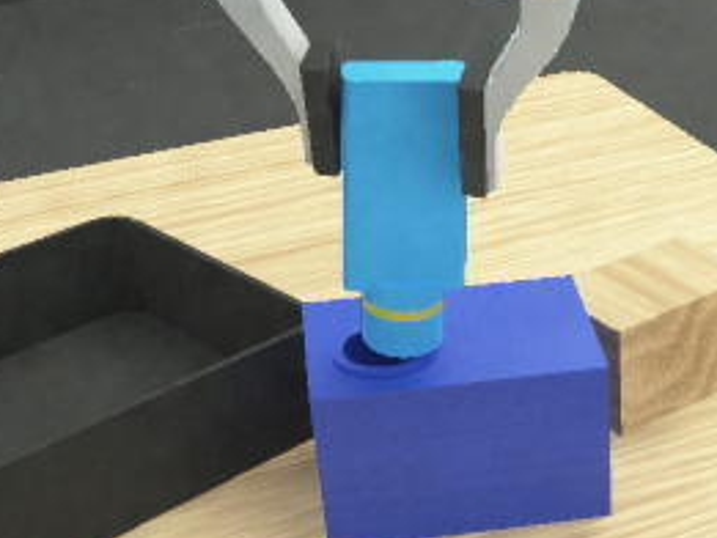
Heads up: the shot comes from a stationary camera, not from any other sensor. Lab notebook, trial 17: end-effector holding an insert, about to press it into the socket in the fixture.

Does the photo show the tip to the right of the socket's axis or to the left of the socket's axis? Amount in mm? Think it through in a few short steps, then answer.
Tip at (403, 336), socket at (384, 345)
Gap along the axis ≈ 2.6 mm
Pushed straight in, it lands at (403, 344)
Its miss has a component of 19.4 px to the right
Scale that way ≈ 3.76 px/mm
Offset = 19.4 / 3.76 = 5.2 mm
So: 5.2 mm right
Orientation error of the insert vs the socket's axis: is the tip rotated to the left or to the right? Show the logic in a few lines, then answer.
Tip at (403, 336)
50 mm back along its center line: (404, 167)
If it were straight, that would be at (387, 161)
The difference has a component of 16.8 px to the right
At about 4.02 px/mm, that's 16.8 / 4.02 = 4.2 mm
Its back end leans asin(4.2 / 50) = 5° that way, so its tip points to the left
So: left
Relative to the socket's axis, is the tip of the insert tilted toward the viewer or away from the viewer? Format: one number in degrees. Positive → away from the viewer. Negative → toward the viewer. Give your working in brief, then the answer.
Tip at (403, 336)
50 mm back along its center line: (404, 167)
If it were straight, that would be at (387, 161)
The difference has a component of 5.7 px toward the viewer
At about 1.55 px/mm, that's 5.7 / 1.55 = 3.7 mm
Its back end leans asin(3.7 / 50) = 4° that way, so its tip points away from the viewer
So: 4
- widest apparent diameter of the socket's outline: 85 px
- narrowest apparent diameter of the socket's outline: 41 px
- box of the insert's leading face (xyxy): [364, 315, 442, 357]
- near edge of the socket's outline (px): (386, 366)
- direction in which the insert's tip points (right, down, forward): [-0.07, 0.82, 0.56]
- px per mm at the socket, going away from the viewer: 1.8
